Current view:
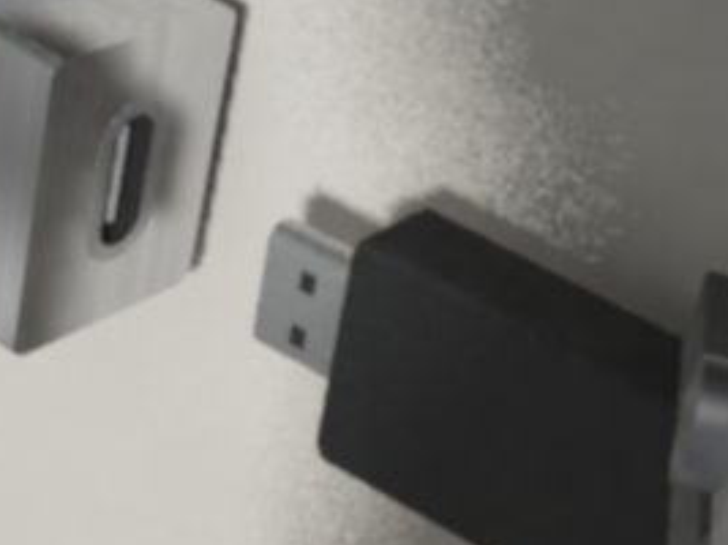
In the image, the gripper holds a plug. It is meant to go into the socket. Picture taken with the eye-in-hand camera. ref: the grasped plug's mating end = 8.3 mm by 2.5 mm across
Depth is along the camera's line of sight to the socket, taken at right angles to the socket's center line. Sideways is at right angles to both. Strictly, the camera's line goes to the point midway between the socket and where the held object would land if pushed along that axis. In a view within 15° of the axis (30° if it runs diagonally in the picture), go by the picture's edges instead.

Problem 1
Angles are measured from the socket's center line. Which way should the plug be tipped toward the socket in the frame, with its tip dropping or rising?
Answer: rising

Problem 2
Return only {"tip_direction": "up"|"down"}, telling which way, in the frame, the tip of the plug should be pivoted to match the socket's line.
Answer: {"tip_direction": "up"}

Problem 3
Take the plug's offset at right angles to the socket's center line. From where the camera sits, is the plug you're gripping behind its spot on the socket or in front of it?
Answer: Behind

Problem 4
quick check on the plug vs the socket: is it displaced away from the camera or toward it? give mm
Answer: away from the camera, 1.5 mm
